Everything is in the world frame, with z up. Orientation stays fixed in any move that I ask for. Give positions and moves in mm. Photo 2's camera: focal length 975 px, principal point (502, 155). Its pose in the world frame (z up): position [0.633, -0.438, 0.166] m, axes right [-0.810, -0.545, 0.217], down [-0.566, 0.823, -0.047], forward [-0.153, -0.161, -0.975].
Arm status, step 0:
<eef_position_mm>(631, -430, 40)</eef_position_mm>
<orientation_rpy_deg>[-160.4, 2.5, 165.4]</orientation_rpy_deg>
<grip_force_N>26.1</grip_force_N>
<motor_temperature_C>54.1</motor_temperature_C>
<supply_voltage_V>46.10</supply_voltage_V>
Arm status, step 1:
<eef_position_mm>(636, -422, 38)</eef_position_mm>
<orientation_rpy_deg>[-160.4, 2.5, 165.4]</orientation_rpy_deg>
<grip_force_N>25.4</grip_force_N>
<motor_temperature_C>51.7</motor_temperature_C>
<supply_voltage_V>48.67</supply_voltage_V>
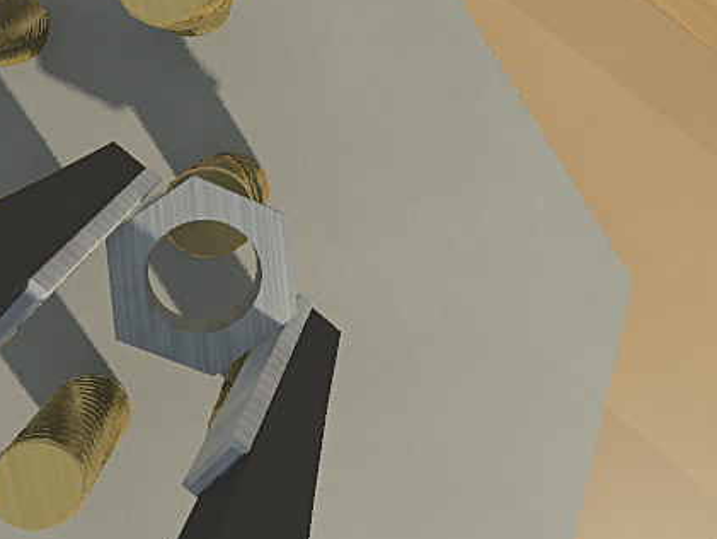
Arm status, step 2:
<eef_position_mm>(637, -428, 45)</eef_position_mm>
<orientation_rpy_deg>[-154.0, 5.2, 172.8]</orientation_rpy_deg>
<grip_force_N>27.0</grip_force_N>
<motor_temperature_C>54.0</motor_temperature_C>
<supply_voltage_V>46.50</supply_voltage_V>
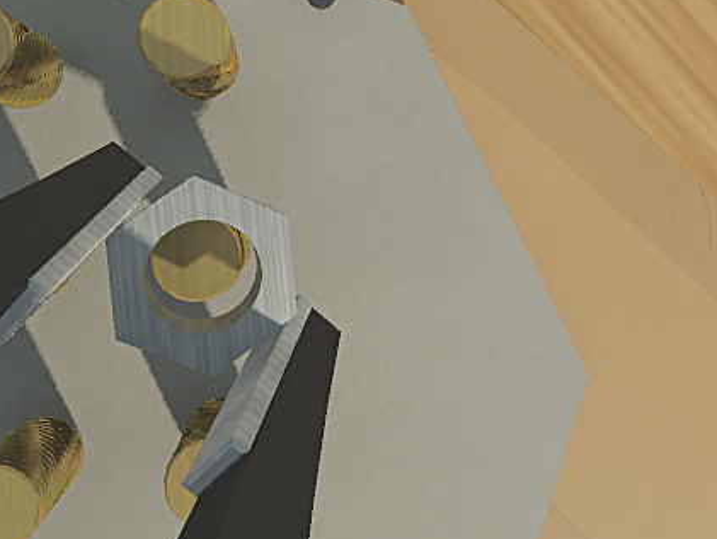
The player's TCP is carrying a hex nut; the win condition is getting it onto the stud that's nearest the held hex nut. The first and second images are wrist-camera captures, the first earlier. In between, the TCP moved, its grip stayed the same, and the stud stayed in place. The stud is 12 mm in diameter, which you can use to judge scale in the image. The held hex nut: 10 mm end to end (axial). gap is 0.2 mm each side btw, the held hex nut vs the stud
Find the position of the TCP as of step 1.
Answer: (636, -422, 38)
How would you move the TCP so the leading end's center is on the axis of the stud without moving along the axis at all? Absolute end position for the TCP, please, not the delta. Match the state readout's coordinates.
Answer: (639, -427, 45)
